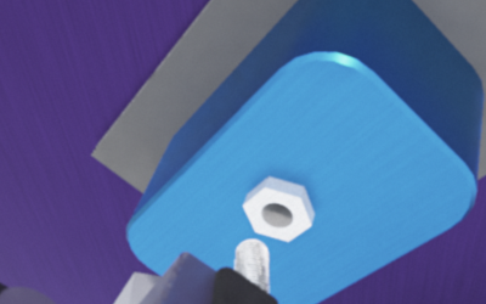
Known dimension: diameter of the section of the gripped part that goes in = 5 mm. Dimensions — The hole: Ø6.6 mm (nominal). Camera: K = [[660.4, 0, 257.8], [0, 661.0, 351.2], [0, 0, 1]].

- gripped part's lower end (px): [252, 253]
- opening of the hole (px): [277, 215]
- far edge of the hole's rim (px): [273, 227]
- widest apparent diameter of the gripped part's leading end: 32 px
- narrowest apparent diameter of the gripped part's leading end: 28 px
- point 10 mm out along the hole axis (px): [265, 252]
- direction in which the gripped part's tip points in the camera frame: [0.01, -0.61, 0.79]
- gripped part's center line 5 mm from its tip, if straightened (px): [244, 277]
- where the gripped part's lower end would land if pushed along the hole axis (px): [290, 140]

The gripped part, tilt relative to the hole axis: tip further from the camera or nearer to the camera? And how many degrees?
20 degrees further

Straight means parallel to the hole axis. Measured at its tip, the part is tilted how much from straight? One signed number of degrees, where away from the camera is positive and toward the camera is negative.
+20°

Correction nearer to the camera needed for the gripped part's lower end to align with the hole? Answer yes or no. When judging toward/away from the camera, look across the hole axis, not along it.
no
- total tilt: 21 degrees
